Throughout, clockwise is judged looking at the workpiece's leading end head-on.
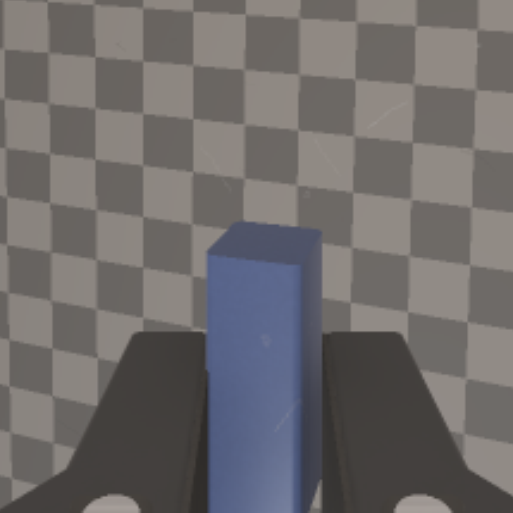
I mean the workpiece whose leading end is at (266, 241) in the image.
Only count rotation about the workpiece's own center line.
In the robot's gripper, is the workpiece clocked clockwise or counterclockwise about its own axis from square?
Clockwise
